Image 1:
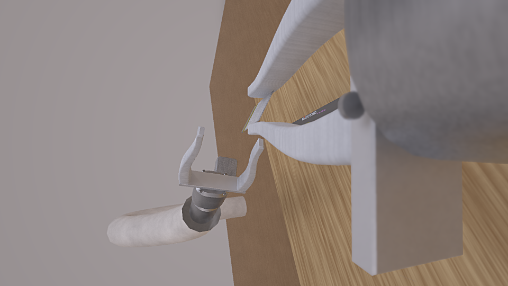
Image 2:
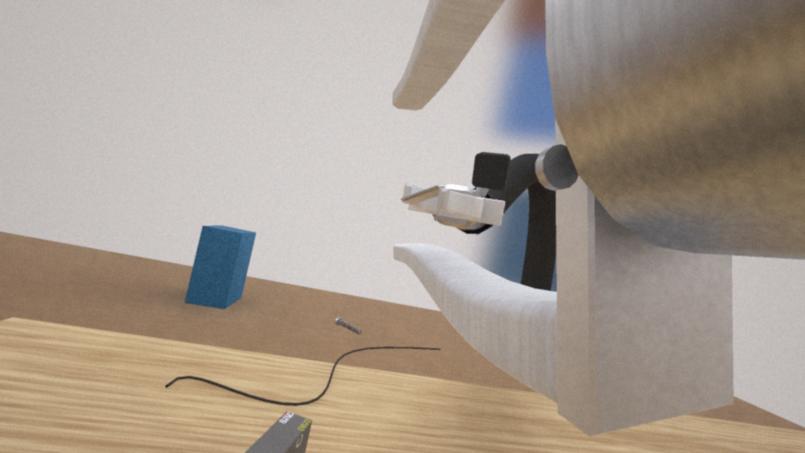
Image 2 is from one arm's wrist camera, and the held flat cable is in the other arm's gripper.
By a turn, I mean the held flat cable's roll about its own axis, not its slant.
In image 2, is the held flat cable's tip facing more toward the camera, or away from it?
toward

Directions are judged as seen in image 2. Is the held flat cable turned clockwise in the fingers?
no

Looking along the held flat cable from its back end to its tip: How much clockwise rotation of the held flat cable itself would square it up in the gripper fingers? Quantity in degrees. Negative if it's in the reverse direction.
-29
